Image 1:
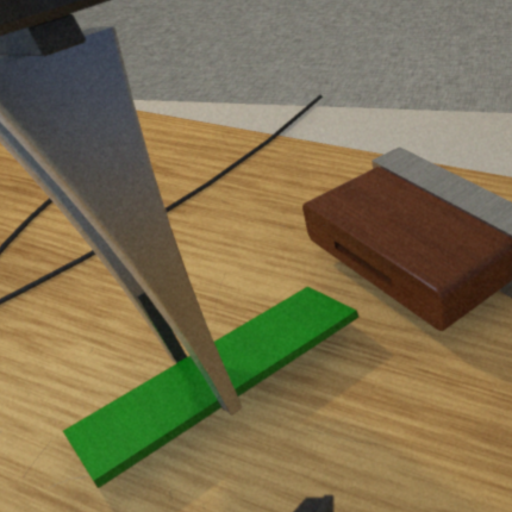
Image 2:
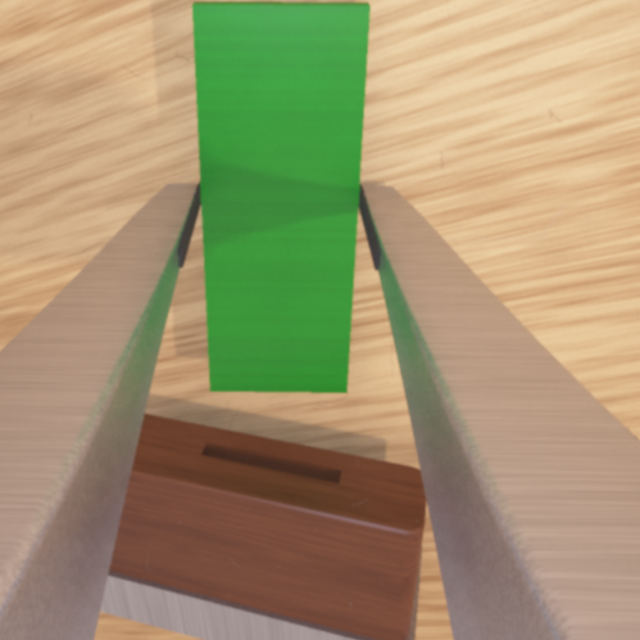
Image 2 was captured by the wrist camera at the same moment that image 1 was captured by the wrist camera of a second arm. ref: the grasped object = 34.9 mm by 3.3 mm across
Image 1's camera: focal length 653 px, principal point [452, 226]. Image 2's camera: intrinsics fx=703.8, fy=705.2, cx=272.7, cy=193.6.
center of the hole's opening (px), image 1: [361, 262]
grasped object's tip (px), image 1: [332, 300]
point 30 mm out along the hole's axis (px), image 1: [298, 300]
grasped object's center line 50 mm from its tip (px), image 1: [216, 372]
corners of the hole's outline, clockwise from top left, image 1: [333, 239], [390, 278], [391, 287], [335, 248]
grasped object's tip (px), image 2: [278, 388]
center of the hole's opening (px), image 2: [270, 462]
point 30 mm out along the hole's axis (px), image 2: [270, 368]
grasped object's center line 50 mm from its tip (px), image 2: [279, 214]
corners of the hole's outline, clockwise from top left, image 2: [206, 442], [342, 470], [339, 483], [200, 454]
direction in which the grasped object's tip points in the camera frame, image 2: [0.00, 0.90, 0.43]
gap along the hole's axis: 16.1 mm
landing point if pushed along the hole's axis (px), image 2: [278, 436]
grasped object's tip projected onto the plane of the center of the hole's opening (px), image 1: [365, 280]
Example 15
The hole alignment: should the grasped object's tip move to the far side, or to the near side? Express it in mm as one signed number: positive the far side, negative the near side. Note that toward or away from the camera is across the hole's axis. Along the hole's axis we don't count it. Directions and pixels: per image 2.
-8.9
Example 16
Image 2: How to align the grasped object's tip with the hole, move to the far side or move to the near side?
near side
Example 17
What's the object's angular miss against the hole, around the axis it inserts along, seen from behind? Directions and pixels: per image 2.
14 degrees counterclockwise
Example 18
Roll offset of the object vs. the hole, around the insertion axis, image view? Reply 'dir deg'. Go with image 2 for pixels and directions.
ccw 14
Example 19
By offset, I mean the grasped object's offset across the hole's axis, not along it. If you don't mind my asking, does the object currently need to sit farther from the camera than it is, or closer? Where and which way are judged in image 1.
closer
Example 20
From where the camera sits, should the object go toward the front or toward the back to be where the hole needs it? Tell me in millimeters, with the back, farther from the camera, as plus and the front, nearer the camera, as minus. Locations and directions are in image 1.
-6.1 mm
